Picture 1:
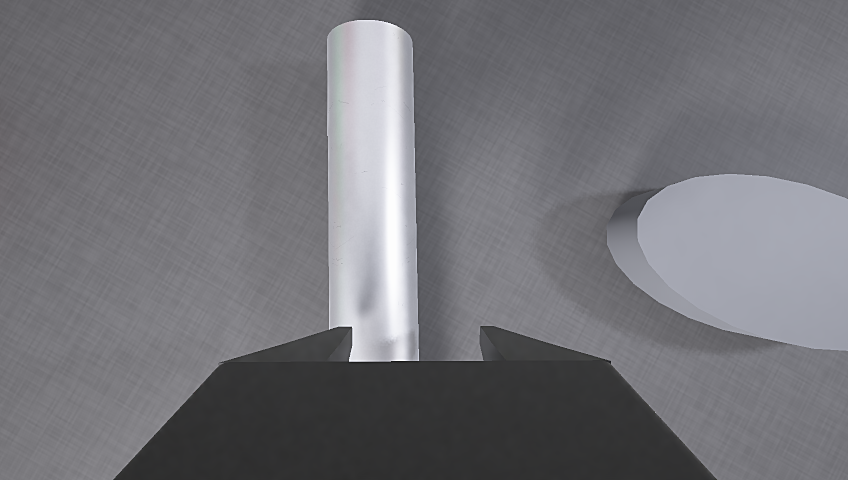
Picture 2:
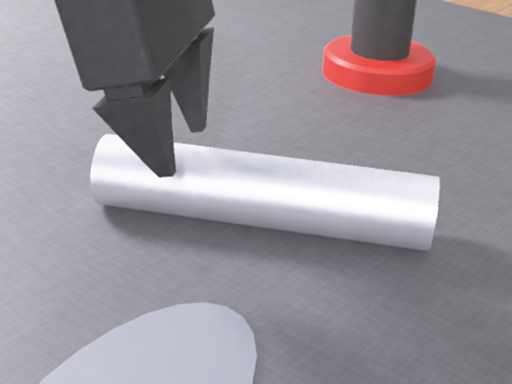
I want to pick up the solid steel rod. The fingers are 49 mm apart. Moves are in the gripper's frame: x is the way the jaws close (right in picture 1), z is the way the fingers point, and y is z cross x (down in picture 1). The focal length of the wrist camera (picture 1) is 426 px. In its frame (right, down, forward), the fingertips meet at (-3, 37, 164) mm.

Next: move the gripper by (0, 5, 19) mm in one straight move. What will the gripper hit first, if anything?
The solid steel rod

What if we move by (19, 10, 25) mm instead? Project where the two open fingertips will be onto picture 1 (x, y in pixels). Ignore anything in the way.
(405, 332) and (513, 332)

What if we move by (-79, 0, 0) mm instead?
(145, 335) and (274, 335)

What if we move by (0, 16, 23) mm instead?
(361, 346) and (471, 346)
